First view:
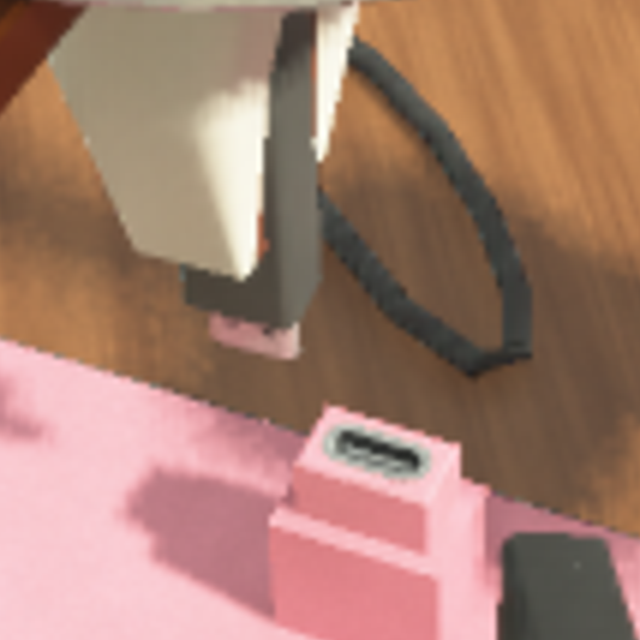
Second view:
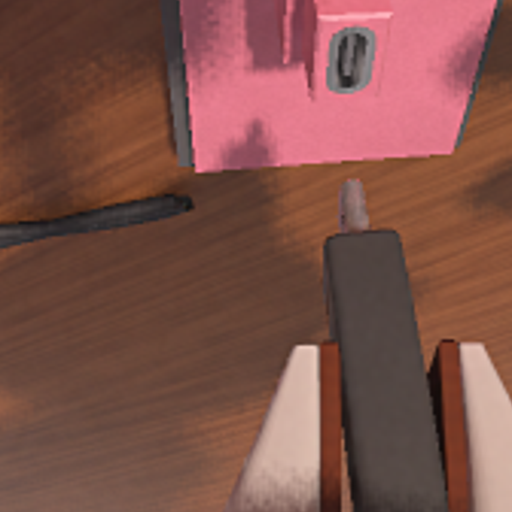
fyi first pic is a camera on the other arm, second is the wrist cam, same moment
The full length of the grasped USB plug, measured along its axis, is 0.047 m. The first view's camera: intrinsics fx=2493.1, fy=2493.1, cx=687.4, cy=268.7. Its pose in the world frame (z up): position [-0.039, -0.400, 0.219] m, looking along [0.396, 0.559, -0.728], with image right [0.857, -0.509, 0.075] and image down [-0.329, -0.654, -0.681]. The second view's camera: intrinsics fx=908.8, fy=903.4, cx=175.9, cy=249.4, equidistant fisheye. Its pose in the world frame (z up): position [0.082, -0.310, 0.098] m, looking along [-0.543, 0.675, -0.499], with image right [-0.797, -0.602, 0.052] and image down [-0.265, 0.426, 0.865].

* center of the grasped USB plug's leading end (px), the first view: (256, 342)
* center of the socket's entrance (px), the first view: (376, 452)
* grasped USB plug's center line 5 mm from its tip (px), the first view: (254, 305)
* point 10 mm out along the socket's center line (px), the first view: (375, 382)
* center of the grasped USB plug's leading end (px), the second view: (349, 199)
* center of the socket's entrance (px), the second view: (350, 61)
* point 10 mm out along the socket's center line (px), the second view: (367, 136)
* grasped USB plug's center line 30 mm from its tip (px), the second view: (391, 464)
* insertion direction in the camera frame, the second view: [-0.05, -0.86, 0.50]
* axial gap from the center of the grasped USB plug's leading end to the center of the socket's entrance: 9.7 mm
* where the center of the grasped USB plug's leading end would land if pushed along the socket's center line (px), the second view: (336, 129)
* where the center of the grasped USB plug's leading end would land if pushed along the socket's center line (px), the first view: (262, 410)
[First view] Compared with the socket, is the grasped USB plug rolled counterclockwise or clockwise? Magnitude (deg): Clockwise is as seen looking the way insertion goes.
counterclockwise, 3°
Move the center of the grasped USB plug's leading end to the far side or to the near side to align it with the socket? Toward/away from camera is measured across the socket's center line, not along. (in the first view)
near side
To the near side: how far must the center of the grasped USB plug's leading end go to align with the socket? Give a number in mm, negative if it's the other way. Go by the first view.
+5.9
